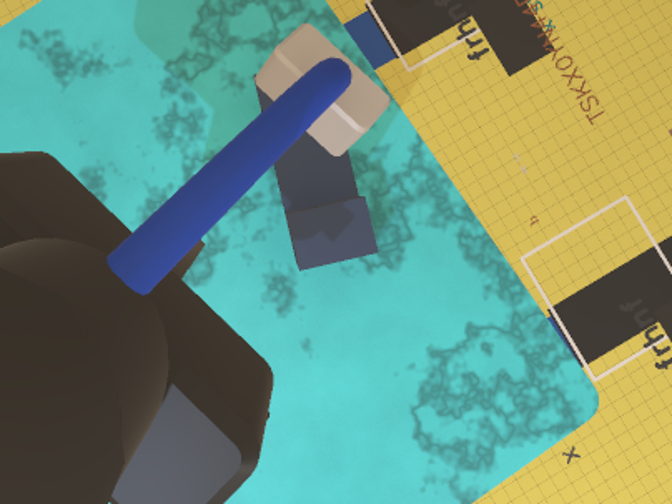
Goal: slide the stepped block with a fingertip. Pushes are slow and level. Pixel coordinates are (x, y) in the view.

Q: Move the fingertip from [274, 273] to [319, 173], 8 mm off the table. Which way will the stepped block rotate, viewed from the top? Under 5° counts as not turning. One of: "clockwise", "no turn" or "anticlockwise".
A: anticlockwise
